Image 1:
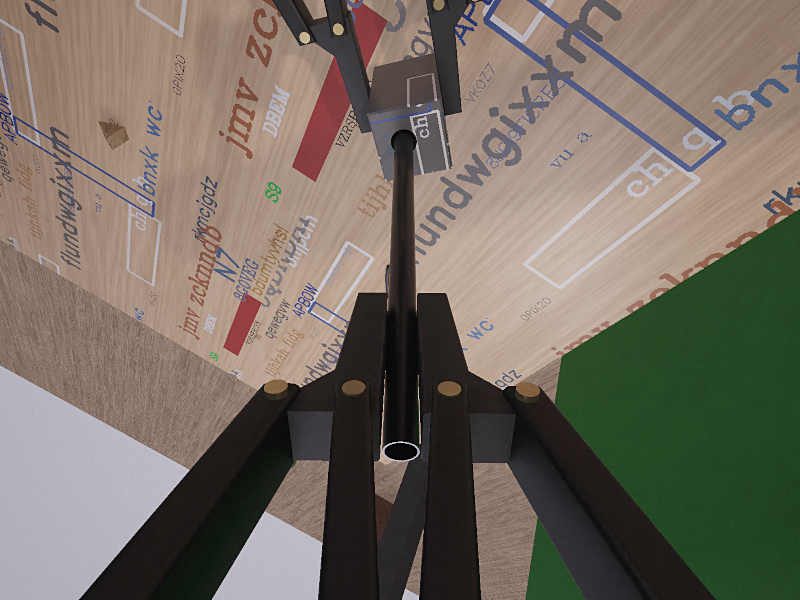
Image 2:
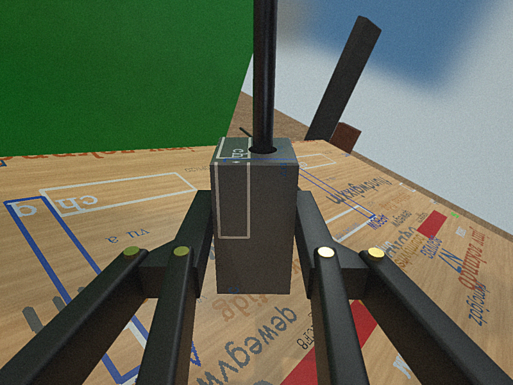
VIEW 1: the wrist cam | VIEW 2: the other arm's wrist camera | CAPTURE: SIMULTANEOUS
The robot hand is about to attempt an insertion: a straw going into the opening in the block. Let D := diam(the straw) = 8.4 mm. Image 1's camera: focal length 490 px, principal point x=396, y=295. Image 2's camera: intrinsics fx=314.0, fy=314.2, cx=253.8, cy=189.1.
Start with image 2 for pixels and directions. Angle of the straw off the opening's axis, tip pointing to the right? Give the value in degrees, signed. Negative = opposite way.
0.0

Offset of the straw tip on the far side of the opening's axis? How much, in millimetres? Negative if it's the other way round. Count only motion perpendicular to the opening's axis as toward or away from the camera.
0.0
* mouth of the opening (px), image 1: x=403, y=141
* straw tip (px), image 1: x=403, y=142
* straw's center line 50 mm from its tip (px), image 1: x=403, y=199
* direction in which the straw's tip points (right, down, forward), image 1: [0.02, -0.67, 0.74]
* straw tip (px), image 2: x=262, y=149
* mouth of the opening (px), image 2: x=262, y=149
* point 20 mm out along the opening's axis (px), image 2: x=263, y=99
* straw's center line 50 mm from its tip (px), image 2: x=265, y=10
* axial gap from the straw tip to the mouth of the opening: 0.1 mm
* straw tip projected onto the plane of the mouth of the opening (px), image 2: x=262, y=149
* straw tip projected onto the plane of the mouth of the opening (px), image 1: x=403, y=141

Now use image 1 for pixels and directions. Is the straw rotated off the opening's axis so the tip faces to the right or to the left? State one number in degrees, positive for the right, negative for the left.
0.0
